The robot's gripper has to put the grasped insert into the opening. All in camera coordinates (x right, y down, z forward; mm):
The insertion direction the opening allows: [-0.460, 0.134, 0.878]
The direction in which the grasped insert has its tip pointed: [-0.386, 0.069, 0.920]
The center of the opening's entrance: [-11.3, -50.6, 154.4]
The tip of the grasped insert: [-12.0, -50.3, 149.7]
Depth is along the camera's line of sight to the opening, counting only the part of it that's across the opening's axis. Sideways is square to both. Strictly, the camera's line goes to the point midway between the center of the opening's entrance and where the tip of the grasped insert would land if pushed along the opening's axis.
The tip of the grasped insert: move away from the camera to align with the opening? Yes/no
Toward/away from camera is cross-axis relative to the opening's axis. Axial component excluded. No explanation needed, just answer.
Yes
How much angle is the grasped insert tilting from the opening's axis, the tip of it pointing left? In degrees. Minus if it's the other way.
-1
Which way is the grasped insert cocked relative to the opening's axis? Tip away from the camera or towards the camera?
Away
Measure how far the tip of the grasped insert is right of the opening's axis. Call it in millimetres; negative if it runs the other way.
-1.6
